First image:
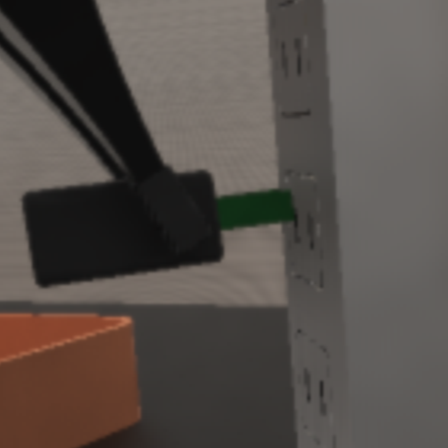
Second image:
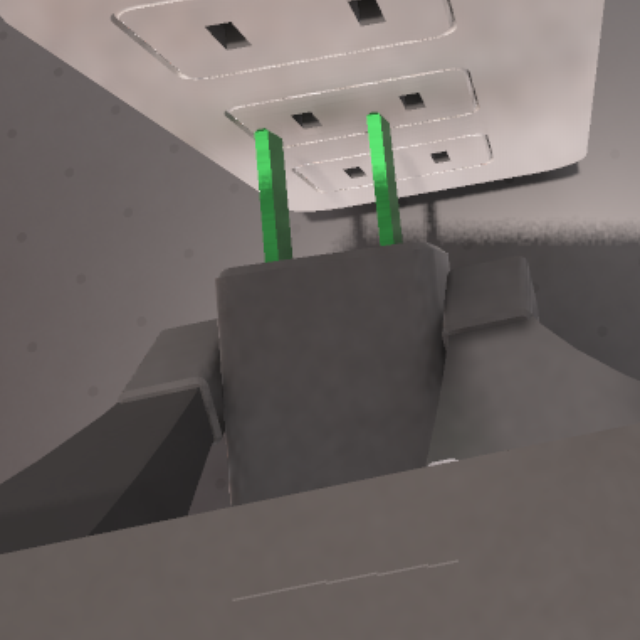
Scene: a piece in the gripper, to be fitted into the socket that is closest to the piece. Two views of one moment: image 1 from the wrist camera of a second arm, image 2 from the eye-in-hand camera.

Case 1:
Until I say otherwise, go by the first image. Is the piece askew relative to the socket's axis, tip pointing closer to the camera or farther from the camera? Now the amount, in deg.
Closer, 2.5°
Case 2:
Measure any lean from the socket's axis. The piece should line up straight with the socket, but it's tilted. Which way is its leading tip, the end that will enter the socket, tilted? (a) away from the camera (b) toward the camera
b
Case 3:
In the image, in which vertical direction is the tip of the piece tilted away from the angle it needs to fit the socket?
Up
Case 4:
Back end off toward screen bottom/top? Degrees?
Toward screen bottom, 3.2°
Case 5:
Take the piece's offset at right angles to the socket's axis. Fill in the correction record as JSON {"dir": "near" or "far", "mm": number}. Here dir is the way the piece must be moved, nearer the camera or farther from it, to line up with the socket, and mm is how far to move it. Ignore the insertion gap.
{"dir": "near", "mm": 3.3}
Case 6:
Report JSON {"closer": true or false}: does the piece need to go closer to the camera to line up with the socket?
{"closer": true}
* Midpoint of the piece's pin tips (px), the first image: x=287, y=204
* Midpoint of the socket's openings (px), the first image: x=303, y=228
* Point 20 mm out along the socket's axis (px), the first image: x=202, y=237
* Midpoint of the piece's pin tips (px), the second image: x=323, y=124
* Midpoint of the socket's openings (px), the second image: x=359, y=111
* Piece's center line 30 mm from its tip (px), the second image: x=349, y=398
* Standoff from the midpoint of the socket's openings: 2.1 mm
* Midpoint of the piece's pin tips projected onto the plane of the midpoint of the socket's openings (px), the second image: x=320, y=107
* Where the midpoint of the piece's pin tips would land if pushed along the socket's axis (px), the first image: x=297, y=203
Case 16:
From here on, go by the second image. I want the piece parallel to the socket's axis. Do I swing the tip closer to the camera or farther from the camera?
Farther
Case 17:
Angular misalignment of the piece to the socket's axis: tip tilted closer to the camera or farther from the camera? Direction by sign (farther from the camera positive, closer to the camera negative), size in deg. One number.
-3.7
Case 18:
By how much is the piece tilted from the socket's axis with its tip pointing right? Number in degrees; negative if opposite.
1.7
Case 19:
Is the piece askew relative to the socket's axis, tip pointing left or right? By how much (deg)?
Right, 1.7°
